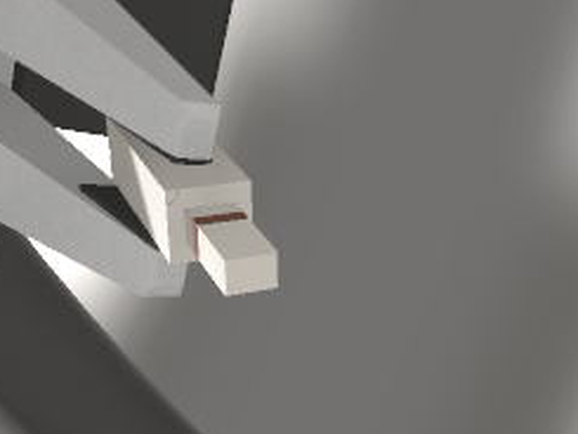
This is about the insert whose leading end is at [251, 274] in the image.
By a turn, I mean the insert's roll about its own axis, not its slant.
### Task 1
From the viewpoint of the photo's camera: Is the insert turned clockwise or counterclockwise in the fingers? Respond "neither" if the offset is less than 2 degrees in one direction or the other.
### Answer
Counterclockwise
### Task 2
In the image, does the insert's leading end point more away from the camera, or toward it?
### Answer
Toward
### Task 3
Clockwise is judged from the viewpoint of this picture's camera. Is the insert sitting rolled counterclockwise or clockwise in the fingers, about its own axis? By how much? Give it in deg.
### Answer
Counterclockwise, 15.3 degrees
